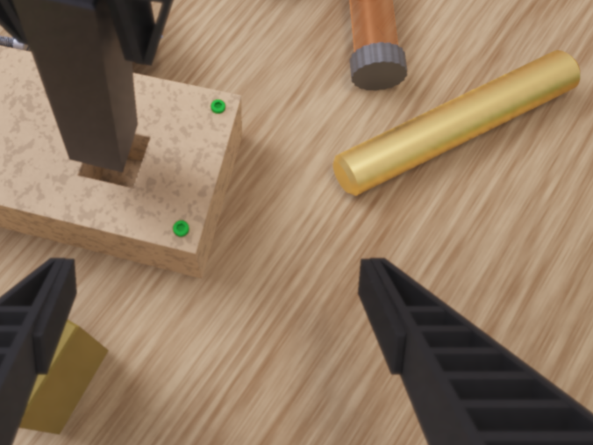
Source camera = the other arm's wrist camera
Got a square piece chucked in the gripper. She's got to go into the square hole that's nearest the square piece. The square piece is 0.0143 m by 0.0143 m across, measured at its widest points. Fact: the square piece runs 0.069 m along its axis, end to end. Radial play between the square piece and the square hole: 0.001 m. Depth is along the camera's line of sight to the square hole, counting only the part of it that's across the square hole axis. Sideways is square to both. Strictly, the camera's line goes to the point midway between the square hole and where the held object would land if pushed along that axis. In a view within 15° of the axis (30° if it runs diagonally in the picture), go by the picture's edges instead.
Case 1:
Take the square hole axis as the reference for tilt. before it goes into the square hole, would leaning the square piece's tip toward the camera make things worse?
no
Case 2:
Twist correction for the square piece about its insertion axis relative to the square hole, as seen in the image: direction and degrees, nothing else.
clockwise 2°
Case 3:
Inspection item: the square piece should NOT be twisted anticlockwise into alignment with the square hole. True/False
True
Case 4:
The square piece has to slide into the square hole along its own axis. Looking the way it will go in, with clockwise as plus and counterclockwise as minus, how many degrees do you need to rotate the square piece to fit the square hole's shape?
+2°
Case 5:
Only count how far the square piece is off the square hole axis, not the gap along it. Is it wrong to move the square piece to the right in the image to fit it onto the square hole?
No
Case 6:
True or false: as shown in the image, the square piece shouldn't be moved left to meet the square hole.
True
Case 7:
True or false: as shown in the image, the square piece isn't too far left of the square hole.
False
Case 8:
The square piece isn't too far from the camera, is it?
No, it isn't.
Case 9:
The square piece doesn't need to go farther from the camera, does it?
Yes, it does.
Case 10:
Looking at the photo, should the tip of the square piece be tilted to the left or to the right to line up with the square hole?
To the right.
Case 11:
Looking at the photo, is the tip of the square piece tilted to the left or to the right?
To the left.
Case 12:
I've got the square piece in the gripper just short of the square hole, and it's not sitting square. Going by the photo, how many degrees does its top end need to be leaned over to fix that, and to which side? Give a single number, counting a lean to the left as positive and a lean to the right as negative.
5°
